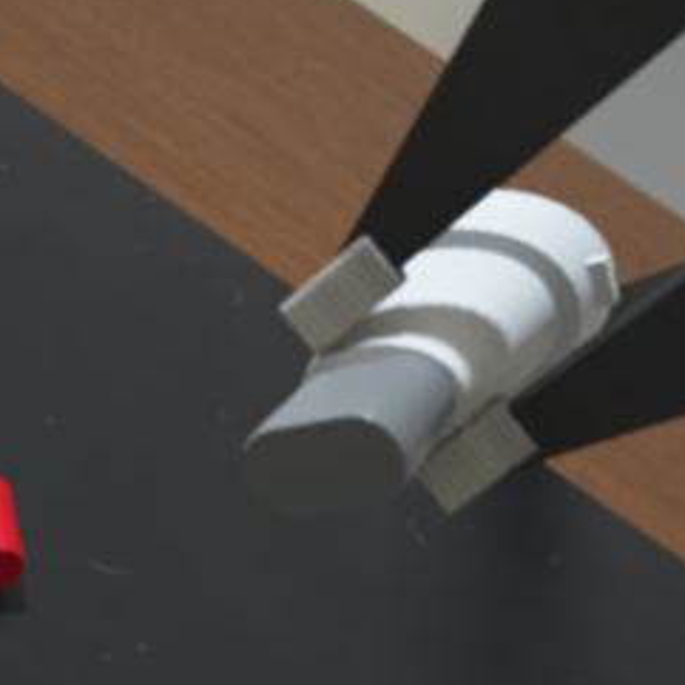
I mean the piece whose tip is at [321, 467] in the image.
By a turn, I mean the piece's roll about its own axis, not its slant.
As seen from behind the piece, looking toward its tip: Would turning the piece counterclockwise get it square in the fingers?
No
